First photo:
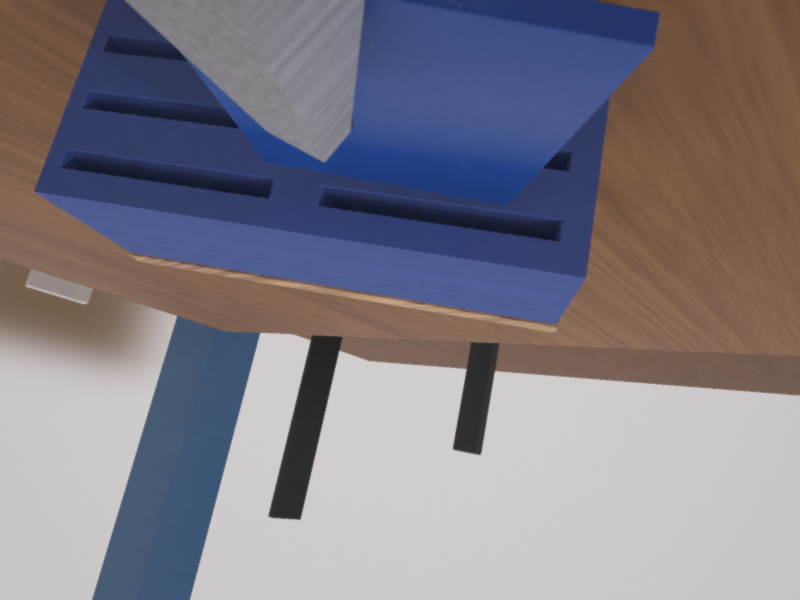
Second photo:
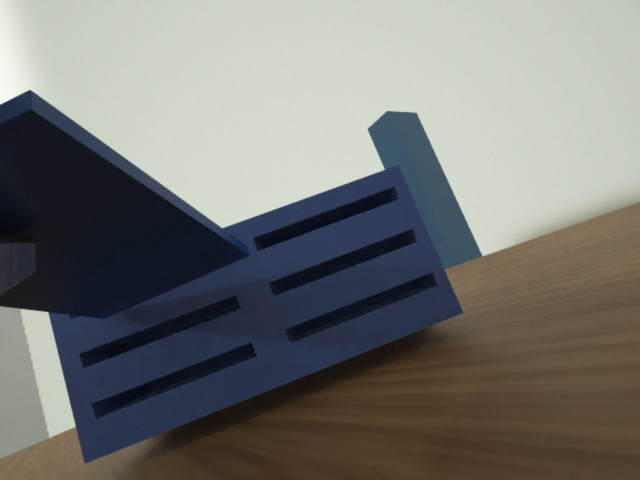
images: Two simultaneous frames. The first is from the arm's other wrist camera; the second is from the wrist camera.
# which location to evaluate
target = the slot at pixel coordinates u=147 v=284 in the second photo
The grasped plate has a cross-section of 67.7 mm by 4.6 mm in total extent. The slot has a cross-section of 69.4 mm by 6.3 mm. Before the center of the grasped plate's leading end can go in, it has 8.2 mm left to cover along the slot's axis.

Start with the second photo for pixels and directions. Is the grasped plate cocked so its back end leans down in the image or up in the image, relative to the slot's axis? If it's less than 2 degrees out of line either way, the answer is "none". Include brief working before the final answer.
Leading end at (175,282)
50 mm back along its center line: (73,250)
If it were straight, that would be at (105,271)
The difference has a component of 17.5 px up in the image
At about 3.61 px/mm, that's 17.5 / 3.61 = 4.8 mm
Its back end leans asin(4.8 / 50) = 6° that way, so its leading end points down in the image
=> Up
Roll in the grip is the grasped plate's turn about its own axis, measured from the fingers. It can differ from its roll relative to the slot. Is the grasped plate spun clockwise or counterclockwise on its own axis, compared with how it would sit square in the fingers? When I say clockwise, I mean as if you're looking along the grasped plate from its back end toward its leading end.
Counterclockwise
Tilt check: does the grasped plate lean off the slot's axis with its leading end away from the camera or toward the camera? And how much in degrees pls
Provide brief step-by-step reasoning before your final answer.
Leading end at (175,282)
50 mm back along its center line: (73,250)
If it were straight, that would be at (105,271)
The difference has a component of 40.2 px away from the camera
At about 3.52 px/mm, that's 40.2 / 3.52 = 11.4 mm
Its back end leans asin(11.4 / 50) = 13° that way, so its leading end points toward the camera
=> Toward, 13 degrees
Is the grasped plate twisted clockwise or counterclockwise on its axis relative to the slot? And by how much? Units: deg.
Counterclockwise, 1 degree
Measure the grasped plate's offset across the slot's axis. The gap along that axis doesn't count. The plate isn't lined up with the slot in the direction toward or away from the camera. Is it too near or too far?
Too near
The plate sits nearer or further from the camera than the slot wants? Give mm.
Nearer, 15.0 mm.
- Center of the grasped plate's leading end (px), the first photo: (388,175)
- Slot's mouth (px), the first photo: (436,212)
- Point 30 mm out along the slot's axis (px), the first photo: (430,161)
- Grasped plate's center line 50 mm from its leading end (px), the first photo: (385,110)
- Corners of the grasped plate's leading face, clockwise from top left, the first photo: (269,145), (510,189), (507,205), (265,162)
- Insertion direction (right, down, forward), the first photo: [0.10, 0.26, 0.96]
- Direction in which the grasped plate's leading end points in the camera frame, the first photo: [-0.01, 0.04, 1.00]
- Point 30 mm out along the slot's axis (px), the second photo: (108,279)
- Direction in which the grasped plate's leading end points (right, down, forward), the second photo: [0.20, 0.30, 0.93]
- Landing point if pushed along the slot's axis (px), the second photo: (182,284)
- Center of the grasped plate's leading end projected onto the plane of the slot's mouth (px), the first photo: (391,188)
